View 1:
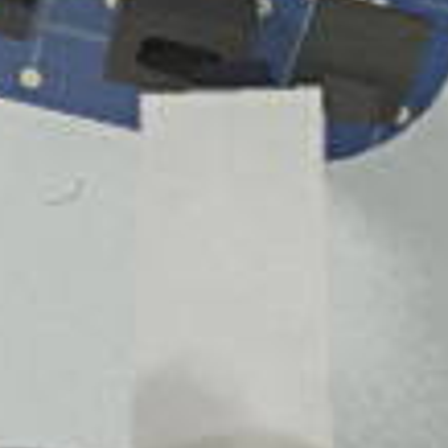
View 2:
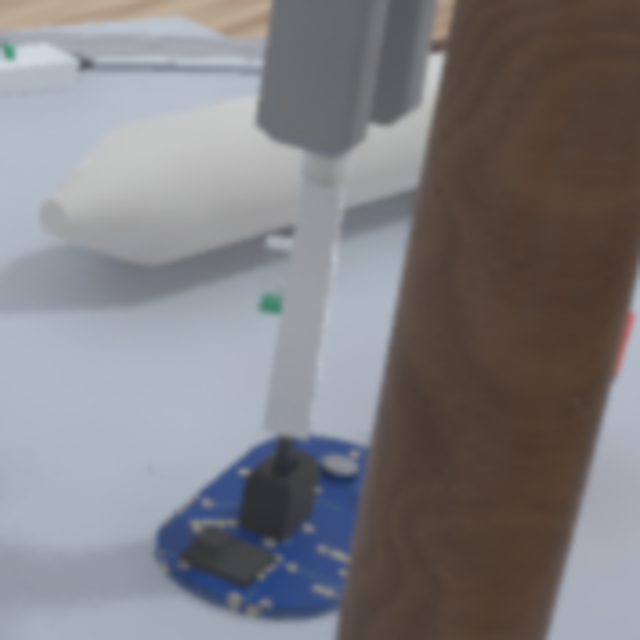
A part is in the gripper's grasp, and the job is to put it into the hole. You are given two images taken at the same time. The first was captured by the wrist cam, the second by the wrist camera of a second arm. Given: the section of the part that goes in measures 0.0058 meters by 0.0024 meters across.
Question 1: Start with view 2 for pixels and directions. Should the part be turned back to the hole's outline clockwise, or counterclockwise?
clockwise
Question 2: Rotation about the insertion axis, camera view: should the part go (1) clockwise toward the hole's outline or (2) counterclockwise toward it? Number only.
1
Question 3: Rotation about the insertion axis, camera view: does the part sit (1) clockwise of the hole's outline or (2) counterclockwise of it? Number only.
2
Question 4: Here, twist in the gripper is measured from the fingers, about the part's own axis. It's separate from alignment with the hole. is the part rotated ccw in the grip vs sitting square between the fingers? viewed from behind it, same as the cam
yes
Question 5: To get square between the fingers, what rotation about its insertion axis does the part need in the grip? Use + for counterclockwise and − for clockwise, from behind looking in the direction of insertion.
-18°
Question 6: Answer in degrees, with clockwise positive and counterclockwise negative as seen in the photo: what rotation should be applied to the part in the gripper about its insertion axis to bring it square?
+18°
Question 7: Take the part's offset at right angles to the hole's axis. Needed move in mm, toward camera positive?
-3.8 mm
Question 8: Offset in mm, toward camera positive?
3.8 mm
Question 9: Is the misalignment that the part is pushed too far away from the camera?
No
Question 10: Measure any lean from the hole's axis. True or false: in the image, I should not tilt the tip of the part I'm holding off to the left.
False
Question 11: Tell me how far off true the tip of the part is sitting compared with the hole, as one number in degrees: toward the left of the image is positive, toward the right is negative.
-2°
